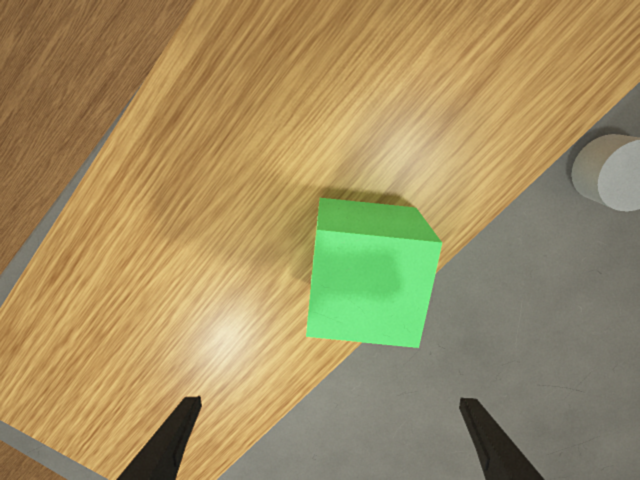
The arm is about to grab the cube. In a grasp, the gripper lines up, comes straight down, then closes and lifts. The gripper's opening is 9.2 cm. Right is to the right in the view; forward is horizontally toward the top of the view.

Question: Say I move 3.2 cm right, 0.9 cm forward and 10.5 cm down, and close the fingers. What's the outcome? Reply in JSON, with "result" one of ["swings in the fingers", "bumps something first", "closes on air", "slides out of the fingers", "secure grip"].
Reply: {"result": "secure grip"}
